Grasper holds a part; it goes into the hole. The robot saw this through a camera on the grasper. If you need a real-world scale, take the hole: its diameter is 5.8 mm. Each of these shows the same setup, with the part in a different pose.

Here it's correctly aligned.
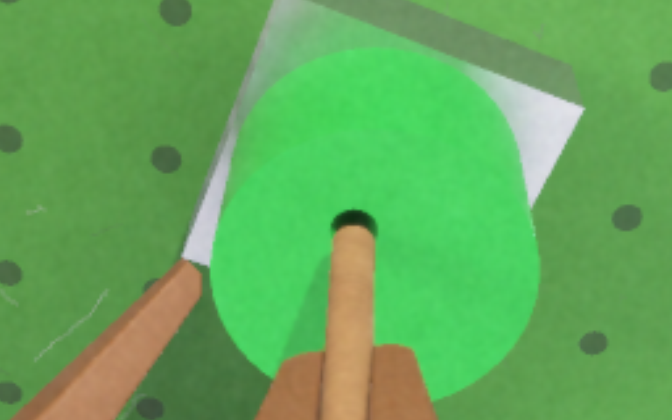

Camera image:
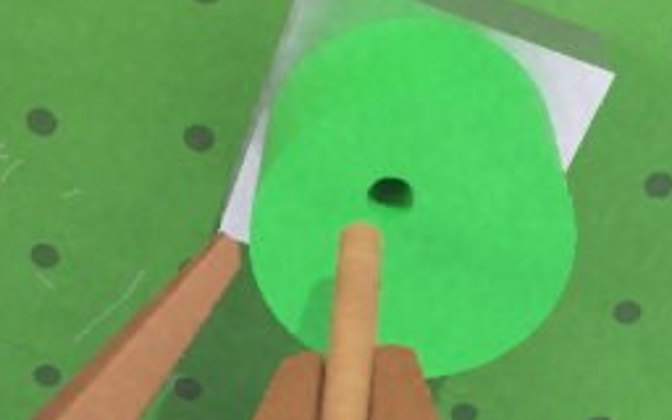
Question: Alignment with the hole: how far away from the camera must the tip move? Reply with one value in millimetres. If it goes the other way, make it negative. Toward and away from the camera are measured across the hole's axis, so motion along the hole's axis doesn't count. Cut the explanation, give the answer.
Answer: -2.3
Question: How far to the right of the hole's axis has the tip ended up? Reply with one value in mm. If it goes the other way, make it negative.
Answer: -3.4
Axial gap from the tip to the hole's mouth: 6.3 mm

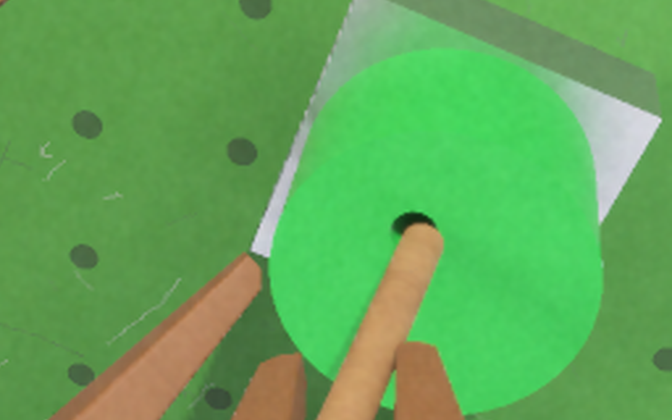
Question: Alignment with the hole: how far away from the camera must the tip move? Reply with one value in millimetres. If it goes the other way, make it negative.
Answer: -0.1
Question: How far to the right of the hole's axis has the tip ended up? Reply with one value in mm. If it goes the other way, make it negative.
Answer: 1.2
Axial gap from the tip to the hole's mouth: 1.8 mm

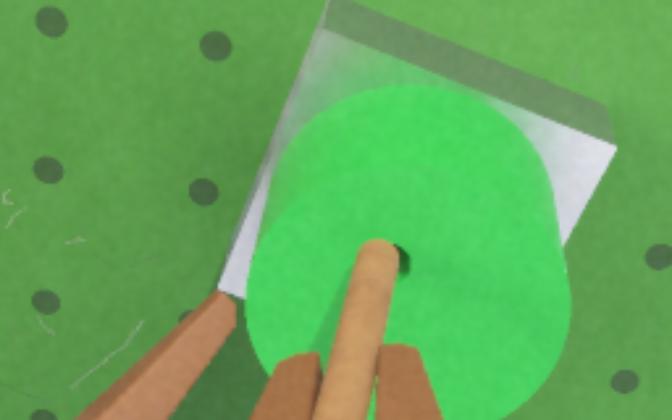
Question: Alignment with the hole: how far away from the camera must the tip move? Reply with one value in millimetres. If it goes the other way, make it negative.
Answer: 2.3
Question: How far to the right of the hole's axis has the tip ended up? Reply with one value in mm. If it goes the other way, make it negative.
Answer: -1.1
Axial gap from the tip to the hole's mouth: 2.8 mm

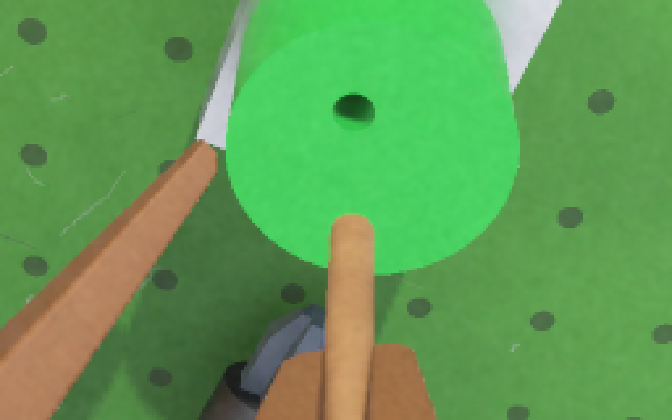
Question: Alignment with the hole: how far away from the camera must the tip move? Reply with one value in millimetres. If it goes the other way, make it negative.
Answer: 0.2
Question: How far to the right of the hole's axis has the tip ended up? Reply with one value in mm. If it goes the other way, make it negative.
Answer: 0.1
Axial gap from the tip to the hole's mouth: 28.5 mm

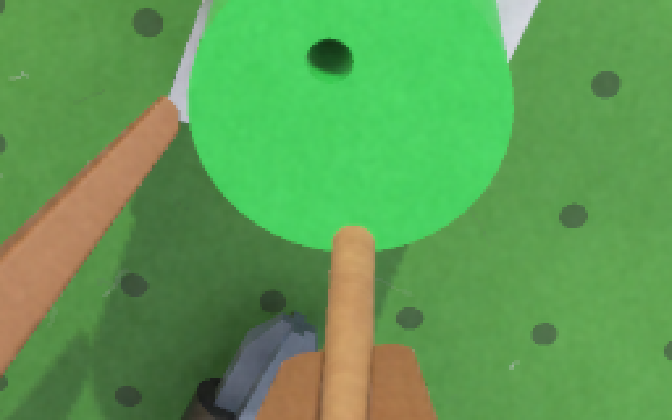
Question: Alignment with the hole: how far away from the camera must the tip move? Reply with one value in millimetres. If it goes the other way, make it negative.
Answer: -16.2
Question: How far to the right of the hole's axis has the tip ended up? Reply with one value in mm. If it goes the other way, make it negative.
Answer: 4.2
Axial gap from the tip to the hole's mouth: 15.2 mm

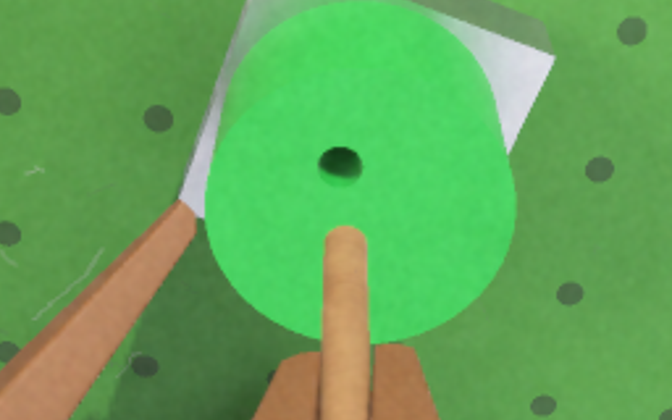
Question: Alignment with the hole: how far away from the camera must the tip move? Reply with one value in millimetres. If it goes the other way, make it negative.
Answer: -2.5
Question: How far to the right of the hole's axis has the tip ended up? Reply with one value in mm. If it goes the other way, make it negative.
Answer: 0.8
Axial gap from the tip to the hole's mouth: 15.5 mm

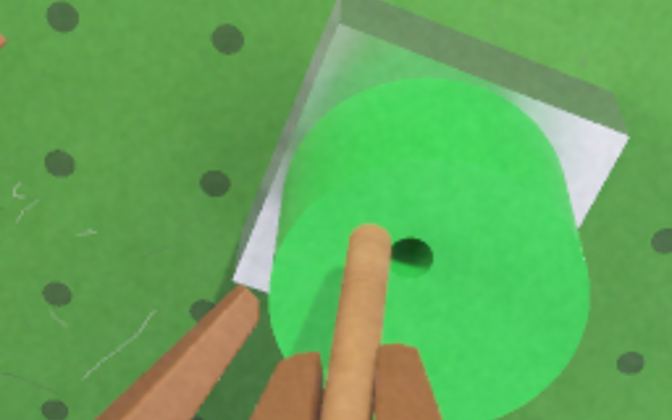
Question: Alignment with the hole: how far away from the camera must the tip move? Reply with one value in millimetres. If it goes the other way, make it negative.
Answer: 5.1
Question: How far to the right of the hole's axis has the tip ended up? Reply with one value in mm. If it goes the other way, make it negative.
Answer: -4.7
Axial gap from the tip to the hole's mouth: 5.0 mm
